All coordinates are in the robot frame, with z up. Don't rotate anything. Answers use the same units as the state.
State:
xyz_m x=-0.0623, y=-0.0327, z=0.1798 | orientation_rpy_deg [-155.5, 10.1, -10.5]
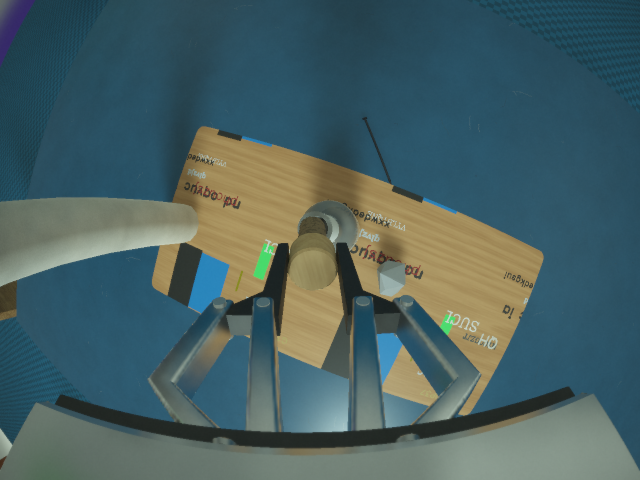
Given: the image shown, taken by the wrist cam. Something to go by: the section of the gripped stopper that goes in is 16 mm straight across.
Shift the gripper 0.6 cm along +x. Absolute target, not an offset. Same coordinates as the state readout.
x=-0.0563, y=-0.0327, z=0.1798
